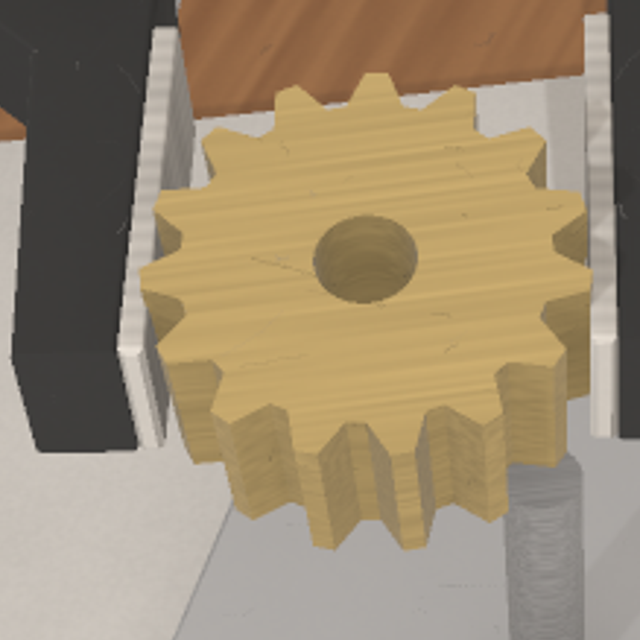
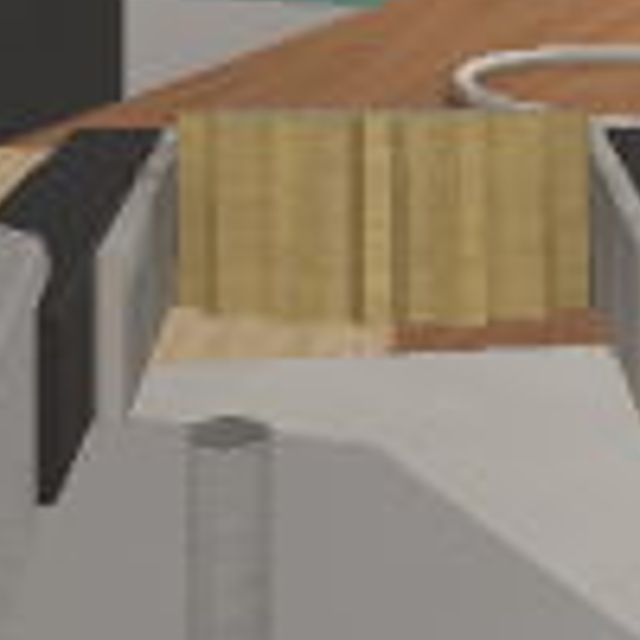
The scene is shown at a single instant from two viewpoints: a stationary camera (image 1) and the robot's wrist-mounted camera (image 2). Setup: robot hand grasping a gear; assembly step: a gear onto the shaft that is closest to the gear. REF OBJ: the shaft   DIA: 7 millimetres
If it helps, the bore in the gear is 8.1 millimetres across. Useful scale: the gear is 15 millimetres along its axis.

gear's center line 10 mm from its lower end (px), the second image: (384, 172)
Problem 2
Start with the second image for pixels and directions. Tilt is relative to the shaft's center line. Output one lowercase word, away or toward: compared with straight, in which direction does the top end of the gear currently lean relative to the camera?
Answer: away
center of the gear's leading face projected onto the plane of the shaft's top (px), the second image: (384, 442)
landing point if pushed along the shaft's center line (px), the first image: (390, 461)
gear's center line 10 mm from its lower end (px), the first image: (370, 295)
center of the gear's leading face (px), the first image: (379, 364)
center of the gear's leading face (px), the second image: (384, 297)
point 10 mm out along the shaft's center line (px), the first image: (539, 396)
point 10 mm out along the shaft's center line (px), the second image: (228, 313)
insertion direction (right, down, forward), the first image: [0.05, 0.54, 0.84]
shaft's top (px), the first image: (542, 476)
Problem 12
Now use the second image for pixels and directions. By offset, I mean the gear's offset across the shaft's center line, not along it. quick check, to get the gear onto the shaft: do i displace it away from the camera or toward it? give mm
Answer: away from the camera, 3 mm
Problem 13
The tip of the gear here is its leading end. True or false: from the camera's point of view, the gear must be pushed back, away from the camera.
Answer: True
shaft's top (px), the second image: (228, 432)
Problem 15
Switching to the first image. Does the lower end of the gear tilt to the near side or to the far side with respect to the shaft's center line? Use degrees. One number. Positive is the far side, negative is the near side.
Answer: 11
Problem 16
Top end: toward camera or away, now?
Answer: toward
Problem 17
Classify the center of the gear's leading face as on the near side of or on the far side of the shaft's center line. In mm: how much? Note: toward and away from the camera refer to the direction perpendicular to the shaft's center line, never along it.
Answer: 3 mm to the far side
